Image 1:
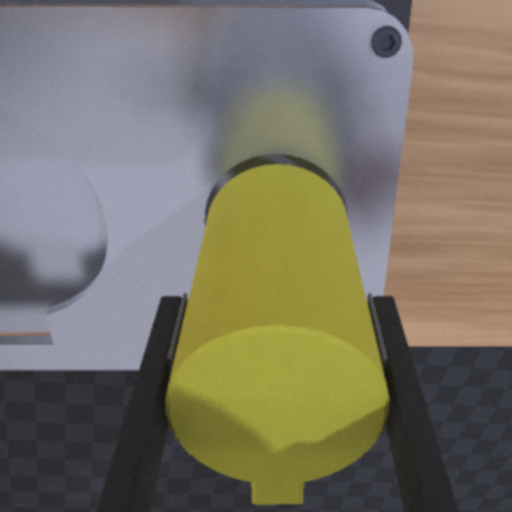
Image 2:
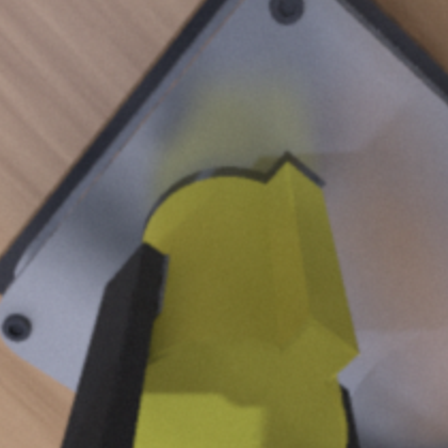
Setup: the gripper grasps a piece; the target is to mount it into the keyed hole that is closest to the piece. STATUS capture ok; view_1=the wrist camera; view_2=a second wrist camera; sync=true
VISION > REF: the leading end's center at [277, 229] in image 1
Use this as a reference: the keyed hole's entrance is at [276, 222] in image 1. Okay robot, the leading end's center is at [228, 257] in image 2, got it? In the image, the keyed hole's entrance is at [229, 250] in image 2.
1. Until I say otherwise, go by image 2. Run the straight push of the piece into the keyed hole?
Yes. It's lined up and straight, so push it straight in.
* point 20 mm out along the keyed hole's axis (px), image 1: [276, 272]
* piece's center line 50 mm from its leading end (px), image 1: [277, 403]
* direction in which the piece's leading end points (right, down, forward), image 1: [-0.01, -0.54, 0.84]
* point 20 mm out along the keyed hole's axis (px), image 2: [228, 304]
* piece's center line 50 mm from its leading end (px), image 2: [225, 431]
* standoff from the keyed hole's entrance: 3.2 mm
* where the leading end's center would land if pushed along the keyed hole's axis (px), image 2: [228, 249]
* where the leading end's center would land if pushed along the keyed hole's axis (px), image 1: [277, 222]
